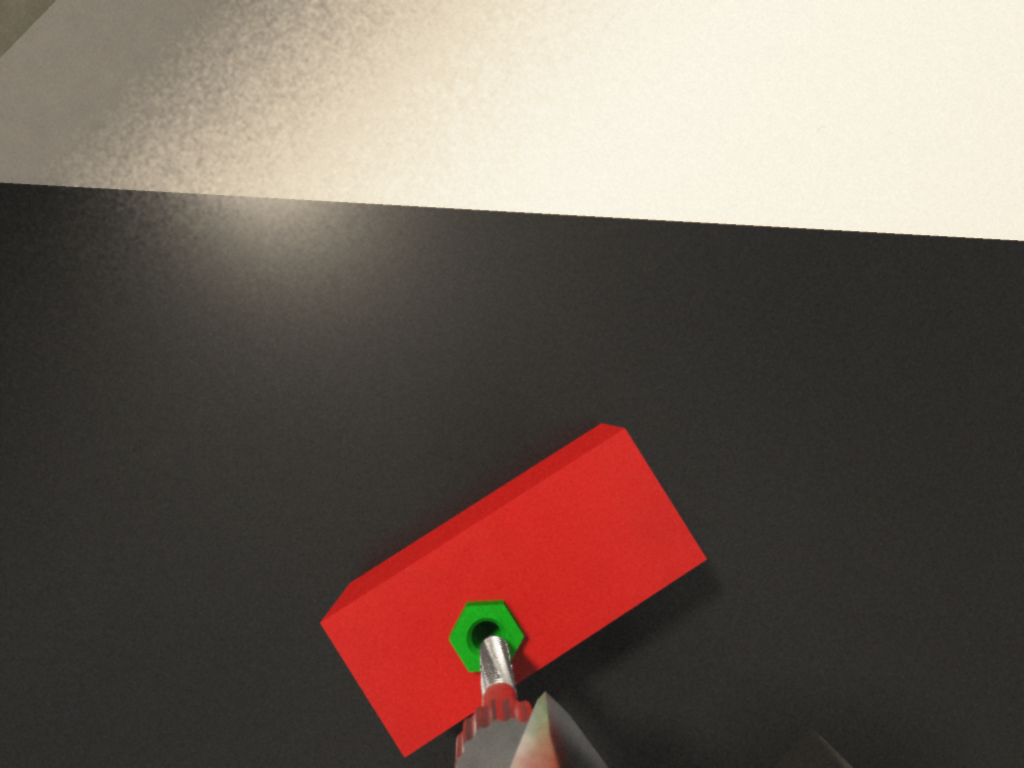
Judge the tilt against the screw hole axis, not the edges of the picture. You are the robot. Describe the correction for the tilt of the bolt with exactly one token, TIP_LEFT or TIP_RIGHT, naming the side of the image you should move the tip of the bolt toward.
TIP_RIGHT
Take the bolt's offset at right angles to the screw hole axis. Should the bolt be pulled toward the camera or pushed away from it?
pulled
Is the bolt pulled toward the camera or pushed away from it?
pushed
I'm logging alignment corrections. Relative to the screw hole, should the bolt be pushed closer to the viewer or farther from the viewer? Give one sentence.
It should be pushed closer to the viewer.
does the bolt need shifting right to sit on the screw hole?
no
